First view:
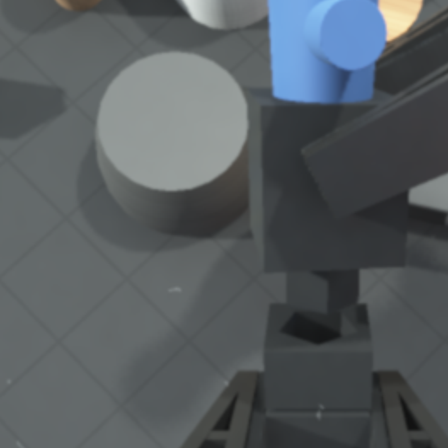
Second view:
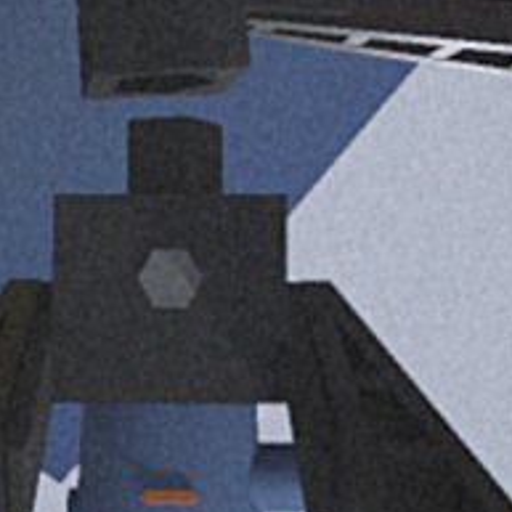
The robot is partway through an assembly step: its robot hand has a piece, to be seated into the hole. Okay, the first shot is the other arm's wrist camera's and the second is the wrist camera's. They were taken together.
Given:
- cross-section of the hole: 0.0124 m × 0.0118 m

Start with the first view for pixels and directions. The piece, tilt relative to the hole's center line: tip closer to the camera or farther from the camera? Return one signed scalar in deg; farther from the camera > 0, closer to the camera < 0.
-4
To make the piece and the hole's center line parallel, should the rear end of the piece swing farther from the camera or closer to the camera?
closer
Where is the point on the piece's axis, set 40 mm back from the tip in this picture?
(322, 24)
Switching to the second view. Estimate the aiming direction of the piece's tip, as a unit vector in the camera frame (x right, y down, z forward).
[0.01, -1.00, 0.10]
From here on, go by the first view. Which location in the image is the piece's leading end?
(320, 301)
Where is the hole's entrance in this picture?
(318, 326)
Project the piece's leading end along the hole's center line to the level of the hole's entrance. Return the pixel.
(320, 327)
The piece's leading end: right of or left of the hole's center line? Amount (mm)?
right, 0.4 mm
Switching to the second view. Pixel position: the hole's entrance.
(161, 84)
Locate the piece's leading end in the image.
(170, 123)
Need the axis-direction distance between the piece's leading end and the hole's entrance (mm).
4.6 mm
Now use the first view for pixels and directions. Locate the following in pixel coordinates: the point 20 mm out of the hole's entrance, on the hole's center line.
(318, 204)
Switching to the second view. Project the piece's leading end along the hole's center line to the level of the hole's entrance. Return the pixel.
(167, 83)
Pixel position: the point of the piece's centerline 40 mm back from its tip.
(169, 482)
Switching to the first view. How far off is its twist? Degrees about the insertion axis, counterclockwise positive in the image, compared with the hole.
+9
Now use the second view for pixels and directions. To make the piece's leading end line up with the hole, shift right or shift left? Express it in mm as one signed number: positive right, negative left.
-0.7
